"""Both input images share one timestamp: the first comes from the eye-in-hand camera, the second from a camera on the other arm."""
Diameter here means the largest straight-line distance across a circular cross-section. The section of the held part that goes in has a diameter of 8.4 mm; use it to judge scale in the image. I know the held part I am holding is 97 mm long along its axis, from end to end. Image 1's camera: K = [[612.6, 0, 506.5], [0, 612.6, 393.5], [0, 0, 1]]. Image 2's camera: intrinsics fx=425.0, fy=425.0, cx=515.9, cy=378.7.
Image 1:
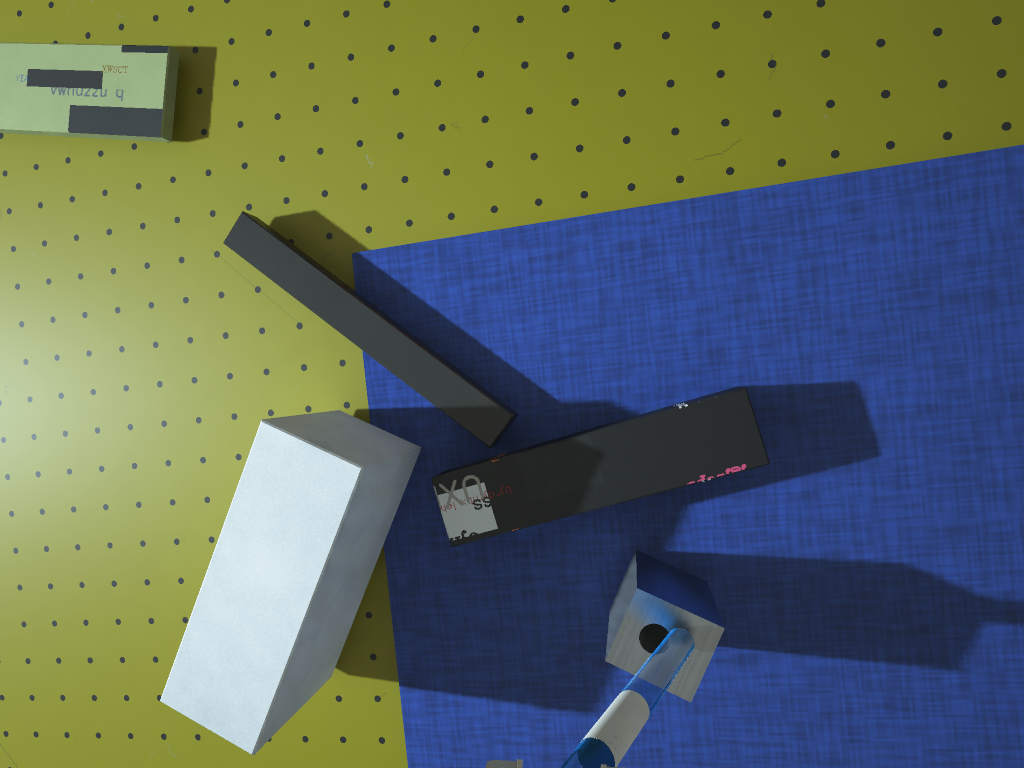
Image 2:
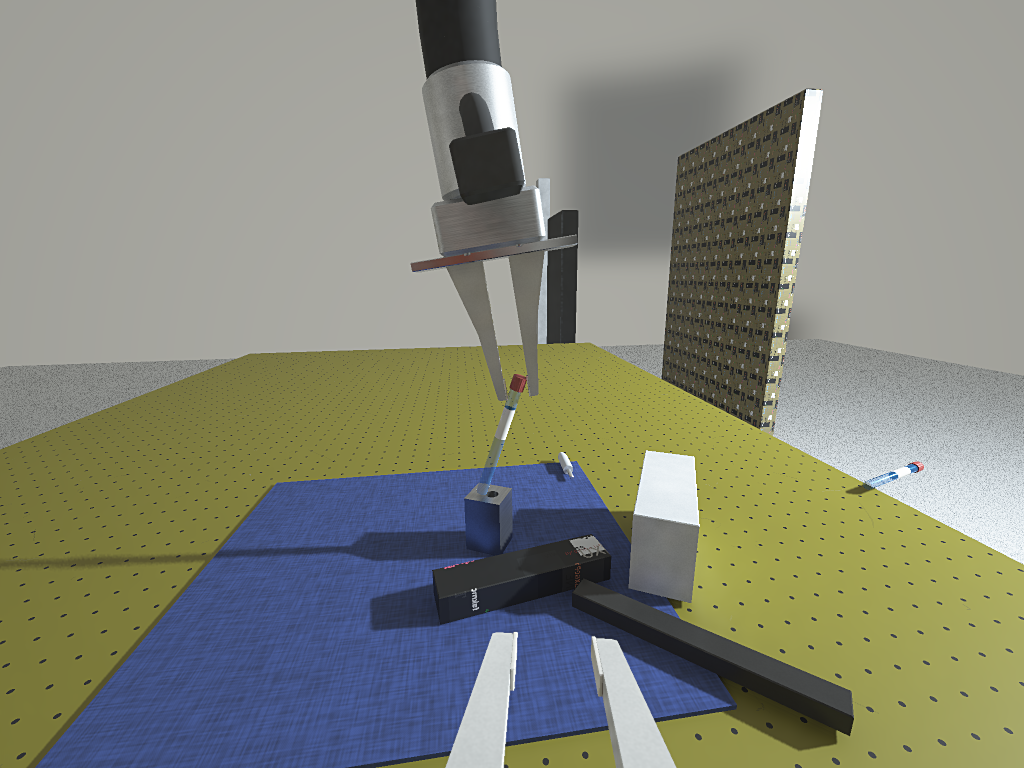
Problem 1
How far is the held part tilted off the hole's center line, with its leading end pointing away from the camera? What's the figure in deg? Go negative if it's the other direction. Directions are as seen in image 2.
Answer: 3
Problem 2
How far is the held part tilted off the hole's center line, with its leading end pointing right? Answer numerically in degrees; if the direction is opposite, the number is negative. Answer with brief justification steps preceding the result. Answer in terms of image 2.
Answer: Leading end at (481, 492)
50 mm back along its center line: (500, 434)
If it were straight, that would be at (479, 431)
The difference has a component of 21.2 px right
At about 1.35 px/mm, that's 21.2 / 1.35 = 15.7 mm
Its rear end leans asin(15.7 / 50) = 18° that way, so its leading end points left
Answer: -18
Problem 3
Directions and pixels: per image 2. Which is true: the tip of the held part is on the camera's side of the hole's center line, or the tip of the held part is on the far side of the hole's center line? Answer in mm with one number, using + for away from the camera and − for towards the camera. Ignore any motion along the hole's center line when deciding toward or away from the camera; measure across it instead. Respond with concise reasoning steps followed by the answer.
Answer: Image 2: leading end at (481, 492), hole at (492, 494)
Image 1: leading end at (681, 640), hole at (654, 638)
Let g be the gap along the axis, d the offset away from image 2's camera, and s the offset to the right in image 2
s ≈ -8.2 mm
In image 2 it looks 1.8 mm out along the axis: 0.87 g + 0.48 d + 0.01 s = 1.8
In image 1 it looks 0.5 mm out along the axis: 0.39 g + 0.92 d - 0.04 s = 0.5
Solving: g = 2.7 mm, d = -1.0 mm
Answer: -1.0
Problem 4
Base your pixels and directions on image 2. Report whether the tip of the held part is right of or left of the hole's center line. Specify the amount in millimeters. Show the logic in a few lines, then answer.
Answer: Leading end at (481, 492), hole at (492, 494)
Gap along the axis ≈ 2.7 mm
Pushed straight in, it lands at (481, 495)
Its miss has a component of 10.6 px left
Scale that way ≈ 1.29 px/mm
Offset = 10.6 / 1.29 = 8.2 mm
Answer: left, 8.2 mm
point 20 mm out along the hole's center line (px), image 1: (657, 668)
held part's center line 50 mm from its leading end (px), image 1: (629, 711)
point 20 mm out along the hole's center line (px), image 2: (491, 470)
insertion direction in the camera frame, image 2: [0.01, 0.97, 0.24]
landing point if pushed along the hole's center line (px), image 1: (681, 636)
